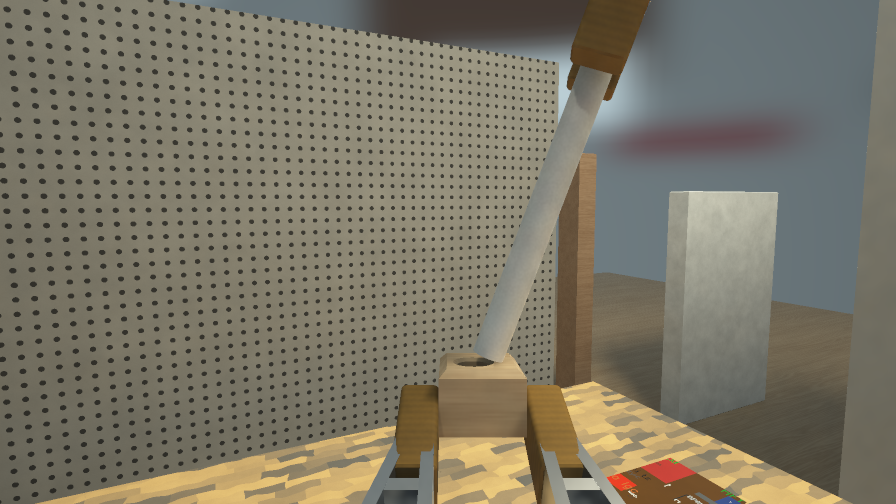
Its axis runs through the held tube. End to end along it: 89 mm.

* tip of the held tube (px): x=488, y=355
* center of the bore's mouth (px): x=473, y=361
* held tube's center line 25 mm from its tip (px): x=521, y=265
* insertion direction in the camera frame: [0.00, 1.00, 0.00]
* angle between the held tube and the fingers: 0.0°
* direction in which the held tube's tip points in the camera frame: [-0.35, 0.94, 0.04]
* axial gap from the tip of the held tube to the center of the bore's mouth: 2 mm
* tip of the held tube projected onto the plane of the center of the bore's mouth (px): x=488, y=361
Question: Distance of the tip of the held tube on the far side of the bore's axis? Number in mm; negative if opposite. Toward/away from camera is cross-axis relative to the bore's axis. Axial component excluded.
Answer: 1
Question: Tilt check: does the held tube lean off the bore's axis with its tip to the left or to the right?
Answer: left
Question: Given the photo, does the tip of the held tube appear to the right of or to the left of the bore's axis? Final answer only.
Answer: right
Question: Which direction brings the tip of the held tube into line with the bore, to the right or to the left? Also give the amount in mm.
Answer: 4 mm left
